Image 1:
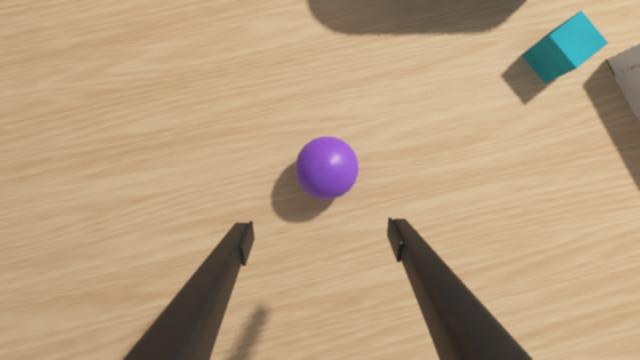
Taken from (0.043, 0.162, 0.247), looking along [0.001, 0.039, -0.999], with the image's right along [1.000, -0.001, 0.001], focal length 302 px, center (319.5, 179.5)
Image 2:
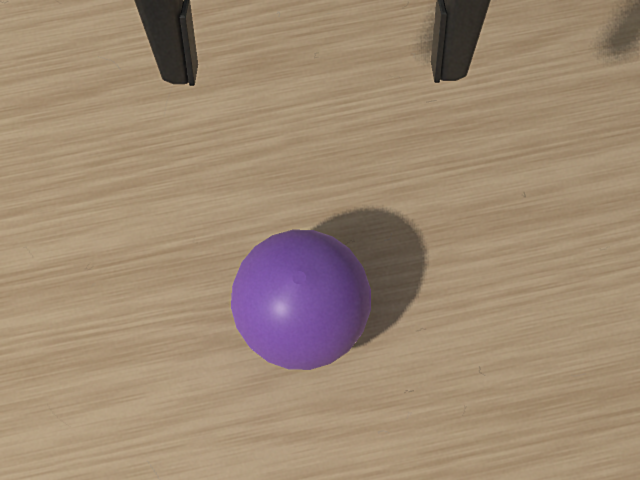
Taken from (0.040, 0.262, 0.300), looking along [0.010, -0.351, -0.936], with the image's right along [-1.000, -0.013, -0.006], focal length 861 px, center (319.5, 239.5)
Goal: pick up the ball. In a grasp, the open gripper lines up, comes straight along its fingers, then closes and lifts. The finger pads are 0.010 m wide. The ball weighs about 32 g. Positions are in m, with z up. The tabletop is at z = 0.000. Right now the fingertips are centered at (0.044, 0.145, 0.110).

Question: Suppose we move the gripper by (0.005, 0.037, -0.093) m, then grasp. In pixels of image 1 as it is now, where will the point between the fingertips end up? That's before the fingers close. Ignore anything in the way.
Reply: (326, 164)

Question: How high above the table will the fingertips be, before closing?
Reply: 0.017 m

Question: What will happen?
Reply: It's held firmly, and lifts cleanly.
